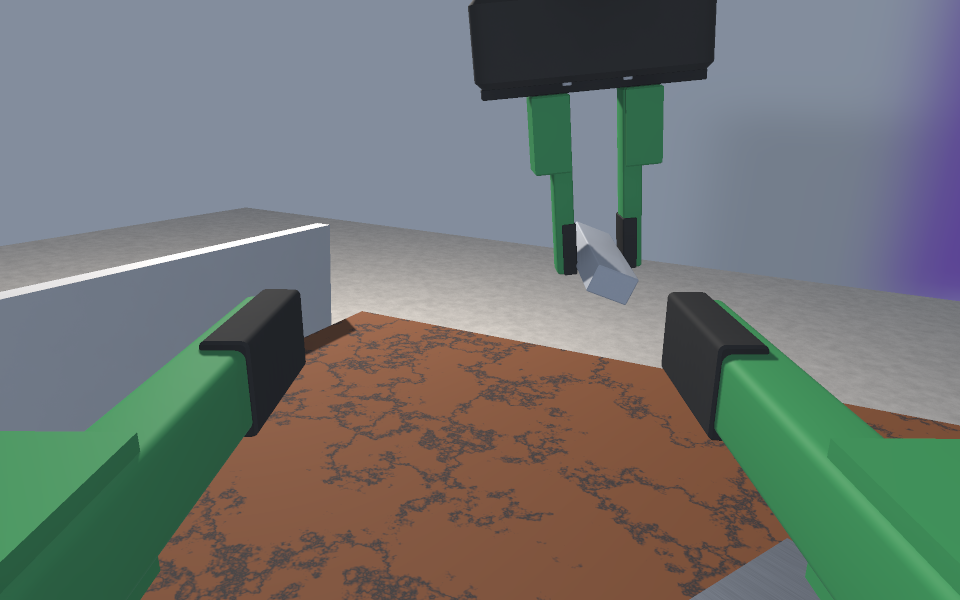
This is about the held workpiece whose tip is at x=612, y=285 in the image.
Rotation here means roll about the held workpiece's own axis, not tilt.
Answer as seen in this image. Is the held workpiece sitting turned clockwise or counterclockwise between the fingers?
Clockwise

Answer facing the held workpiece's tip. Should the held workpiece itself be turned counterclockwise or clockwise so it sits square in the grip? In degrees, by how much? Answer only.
27° counterclockwise

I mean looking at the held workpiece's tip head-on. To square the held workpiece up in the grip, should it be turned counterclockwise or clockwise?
Counterclockwise

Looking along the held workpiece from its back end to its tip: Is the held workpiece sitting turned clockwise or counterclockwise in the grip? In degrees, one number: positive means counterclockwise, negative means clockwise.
27
